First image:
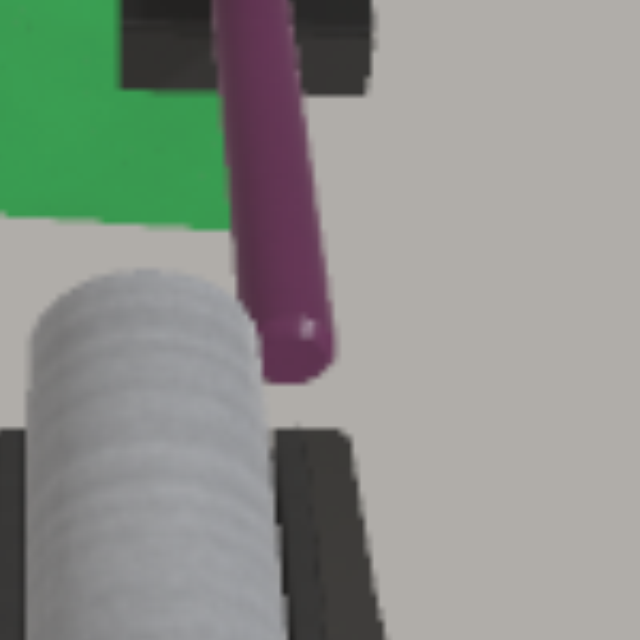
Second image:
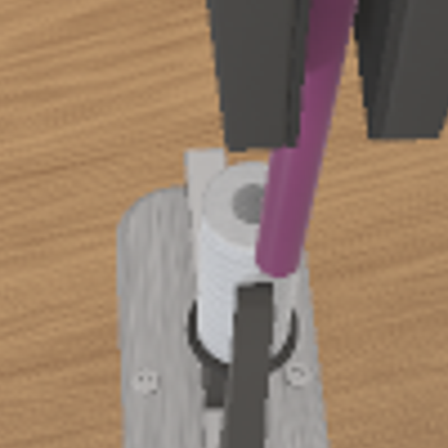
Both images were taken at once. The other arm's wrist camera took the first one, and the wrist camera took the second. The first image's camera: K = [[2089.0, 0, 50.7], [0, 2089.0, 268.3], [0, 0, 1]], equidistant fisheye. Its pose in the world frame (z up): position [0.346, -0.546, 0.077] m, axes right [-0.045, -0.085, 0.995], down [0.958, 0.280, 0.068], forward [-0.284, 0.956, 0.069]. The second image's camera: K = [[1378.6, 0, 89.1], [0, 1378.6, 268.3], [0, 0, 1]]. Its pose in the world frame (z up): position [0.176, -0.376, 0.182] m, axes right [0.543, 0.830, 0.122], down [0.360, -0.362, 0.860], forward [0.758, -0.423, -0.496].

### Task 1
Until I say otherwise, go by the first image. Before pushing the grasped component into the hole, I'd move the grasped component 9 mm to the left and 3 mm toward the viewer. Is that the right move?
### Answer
Yes. It's already straight, so go ahead.
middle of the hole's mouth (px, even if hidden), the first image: (143, 348)
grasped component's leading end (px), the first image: (290, 360)
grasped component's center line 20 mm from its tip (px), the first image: (266, 148)
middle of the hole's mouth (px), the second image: (254, 204)
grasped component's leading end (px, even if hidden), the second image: (276, 260)
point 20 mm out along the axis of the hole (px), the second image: (263, 110)
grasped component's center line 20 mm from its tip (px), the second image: (293, 170)
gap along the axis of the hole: 1 mm
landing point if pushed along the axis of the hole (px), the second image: (276, 264)
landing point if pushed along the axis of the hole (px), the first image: (291, 371)

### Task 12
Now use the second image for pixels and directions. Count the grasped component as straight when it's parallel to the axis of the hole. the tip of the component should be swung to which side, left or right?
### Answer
right

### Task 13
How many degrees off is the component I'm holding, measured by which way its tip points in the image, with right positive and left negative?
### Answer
-2°
